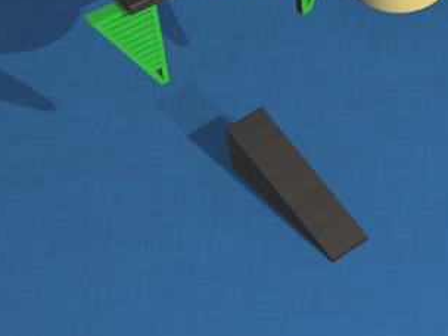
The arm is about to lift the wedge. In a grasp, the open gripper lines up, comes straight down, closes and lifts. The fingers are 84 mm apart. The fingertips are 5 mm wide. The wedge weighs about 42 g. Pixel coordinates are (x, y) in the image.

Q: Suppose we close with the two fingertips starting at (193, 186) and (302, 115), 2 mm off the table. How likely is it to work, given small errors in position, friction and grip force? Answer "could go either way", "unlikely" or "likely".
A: could go either way
